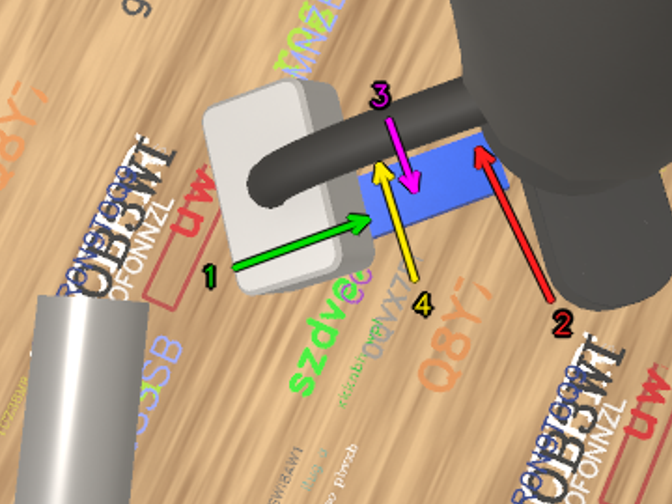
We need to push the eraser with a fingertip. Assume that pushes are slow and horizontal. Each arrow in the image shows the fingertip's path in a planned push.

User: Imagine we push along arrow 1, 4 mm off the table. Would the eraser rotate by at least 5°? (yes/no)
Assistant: no
